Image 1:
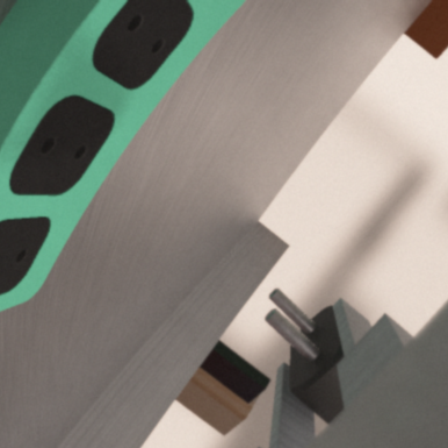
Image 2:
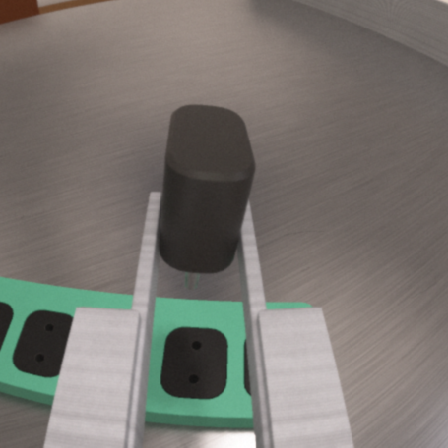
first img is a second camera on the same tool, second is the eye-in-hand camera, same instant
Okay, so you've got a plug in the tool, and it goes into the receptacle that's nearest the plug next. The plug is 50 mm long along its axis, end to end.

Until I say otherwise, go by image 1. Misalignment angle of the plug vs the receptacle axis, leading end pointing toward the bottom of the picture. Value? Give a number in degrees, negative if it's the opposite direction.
-5
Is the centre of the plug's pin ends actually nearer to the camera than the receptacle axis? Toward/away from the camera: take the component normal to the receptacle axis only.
no
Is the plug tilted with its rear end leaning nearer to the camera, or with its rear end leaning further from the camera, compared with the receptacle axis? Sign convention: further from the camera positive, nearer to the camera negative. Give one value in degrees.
7
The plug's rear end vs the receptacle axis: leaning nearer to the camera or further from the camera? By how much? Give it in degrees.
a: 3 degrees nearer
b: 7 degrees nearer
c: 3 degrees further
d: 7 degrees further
d
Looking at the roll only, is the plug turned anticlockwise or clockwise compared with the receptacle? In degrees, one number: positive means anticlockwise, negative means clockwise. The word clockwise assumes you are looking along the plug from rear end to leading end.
4
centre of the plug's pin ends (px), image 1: (270, 301)
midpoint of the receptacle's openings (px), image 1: (65, 149)
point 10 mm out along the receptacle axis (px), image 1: (88, 167)
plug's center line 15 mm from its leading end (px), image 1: (308, 337)
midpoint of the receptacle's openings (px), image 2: (195, 361)
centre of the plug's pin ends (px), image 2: (191, 264)
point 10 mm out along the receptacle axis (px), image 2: (194, 353)
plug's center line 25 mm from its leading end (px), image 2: (199, 208)
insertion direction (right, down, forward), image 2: [0.01, 0.79, 0.61]
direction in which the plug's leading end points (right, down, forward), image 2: [-0.11, 0.84, 0.52]
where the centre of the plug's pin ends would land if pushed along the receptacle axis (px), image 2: (194, 352)
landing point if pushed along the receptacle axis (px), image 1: (75, 149)
